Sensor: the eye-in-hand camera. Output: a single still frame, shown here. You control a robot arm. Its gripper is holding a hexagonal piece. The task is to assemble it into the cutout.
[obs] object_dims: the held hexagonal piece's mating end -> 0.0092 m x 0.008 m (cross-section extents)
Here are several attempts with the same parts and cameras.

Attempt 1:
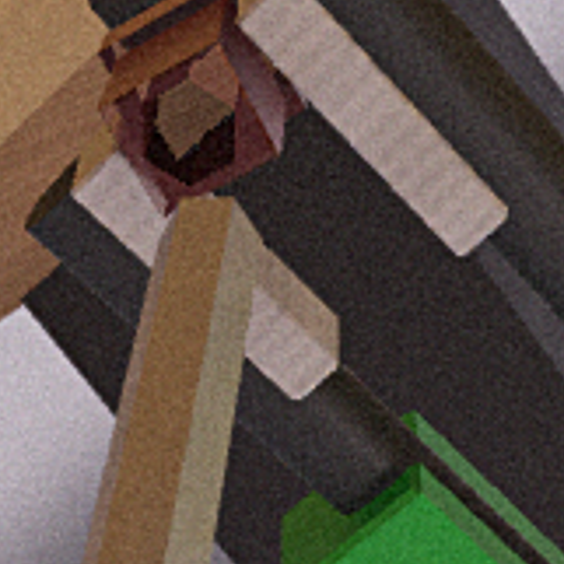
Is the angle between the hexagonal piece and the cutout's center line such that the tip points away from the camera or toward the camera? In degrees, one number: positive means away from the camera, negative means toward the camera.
-9

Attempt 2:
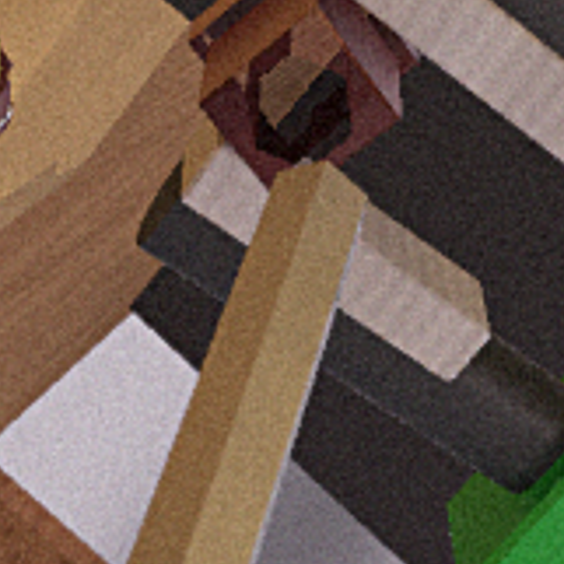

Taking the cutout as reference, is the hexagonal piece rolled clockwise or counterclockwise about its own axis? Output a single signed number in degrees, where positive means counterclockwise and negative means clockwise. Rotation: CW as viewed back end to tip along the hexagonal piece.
-19

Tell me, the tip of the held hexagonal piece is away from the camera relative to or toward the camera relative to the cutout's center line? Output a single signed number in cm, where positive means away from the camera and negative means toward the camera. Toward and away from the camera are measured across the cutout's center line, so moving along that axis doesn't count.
0.3

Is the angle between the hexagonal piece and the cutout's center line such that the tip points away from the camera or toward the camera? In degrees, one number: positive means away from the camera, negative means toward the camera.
-11
